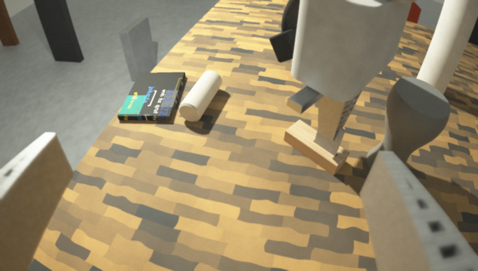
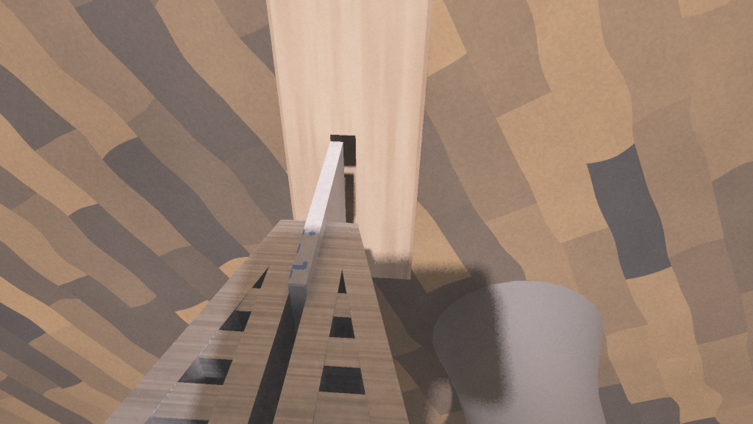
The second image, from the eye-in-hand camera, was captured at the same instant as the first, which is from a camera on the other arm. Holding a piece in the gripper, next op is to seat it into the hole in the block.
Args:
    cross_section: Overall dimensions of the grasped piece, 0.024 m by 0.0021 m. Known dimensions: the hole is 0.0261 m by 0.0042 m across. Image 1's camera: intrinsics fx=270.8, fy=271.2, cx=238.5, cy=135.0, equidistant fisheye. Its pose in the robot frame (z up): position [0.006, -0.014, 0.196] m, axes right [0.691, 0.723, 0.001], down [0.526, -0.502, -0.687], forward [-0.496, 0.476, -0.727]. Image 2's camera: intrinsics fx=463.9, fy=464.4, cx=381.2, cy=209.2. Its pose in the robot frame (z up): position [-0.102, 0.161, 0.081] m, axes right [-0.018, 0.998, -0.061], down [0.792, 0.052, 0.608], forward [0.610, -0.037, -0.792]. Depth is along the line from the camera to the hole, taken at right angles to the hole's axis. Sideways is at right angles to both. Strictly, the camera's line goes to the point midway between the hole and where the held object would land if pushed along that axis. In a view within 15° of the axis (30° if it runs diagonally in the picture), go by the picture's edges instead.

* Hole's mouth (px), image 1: [325, 147]
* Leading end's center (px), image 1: [324, 148]
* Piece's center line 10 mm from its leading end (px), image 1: [327, 140]
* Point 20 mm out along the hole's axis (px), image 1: [330, 132]
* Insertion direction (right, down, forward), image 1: [0.00, 0.69, 0.73]
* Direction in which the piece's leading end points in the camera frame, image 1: [0.00, 0.69, 0.73]
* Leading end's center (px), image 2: [339, 200]
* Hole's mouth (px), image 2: [345, 199]
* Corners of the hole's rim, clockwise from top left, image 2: [330, 134], [355, 135], [357, 253], [336, 252]
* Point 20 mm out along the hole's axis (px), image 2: [328, 280]
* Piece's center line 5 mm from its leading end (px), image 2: [335, 217]
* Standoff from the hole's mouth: 0.2 mm
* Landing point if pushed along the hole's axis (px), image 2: [339, 199]
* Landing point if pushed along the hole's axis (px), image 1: [324, 148]
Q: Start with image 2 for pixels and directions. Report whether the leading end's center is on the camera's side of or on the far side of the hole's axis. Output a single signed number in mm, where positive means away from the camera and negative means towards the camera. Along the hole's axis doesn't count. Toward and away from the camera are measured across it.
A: 0.2
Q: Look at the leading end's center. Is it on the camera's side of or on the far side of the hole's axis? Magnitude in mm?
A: Far side, 0.2 mm
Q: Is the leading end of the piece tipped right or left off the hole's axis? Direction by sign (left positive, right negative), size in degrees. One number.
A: 0
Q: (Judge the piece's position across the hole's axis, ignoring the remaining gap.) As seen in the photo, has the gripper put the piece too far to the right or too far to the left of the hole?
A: It has put it too far to the left.
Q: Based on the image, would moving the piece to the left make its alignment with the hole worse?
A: Yes
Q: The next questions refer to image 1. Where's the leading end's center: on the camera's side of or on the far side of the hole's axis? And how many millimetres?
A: Camera's side, 1.0 mm
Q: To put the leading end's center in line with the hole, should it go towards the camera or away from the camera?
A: Away
